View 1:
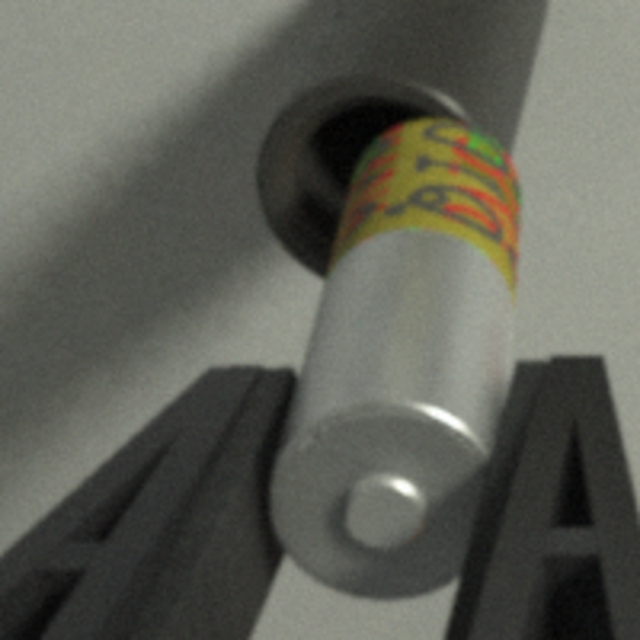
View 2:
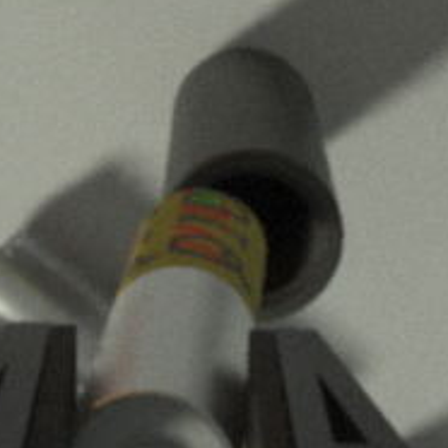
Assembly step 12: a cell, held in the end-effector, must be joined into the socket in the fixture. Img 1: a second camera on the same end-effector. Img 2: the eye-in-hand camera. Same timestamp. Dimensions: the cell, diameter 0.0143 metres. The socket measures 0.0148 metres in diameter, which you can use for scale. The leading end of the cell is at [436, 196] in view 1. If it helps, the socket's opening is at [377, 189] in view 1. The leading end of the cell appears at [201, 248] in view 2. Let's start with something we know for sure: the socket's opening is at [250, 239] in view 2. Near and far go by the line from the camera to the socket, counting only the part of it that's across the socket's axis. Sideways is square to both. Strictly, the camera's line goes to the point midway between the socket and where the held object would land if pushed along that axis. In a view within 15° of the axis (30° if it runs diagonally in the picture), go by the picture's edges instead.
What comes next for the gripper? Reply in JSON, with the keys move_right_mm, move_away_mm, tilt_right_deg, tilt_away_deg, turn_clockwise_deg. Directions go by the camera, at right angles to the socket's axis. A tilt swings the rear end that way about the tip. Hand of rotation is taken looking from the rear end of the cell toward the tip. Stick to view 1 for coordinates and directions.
{"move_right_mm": -4.9, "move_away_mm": 2.5, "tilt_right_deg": -3, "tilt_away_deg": 3, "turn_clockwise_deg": 0}

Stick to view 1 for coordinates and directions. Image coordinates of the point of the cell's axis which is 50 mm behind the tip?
[385, 505]

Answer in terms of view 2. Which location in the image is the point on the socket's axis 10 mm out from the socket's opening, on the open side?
[252, 270]

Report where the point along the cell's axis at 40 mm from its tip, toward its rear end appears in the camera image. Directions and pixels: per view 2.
[162, 415]

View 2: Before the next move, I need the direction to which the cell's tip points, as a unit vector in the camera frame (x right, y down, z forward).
[0.11, -0.30, 0.95]

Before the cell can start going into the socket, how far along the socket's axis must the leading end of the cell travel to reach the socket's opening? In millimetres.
2.9 mm

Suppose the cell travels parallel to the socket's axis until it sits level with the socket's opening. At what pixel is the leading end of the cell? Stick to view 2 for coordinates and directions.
[201, 240]

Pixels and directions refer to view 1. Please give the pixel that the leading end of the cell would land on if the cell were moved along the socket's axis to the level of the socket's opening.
[441, 182]
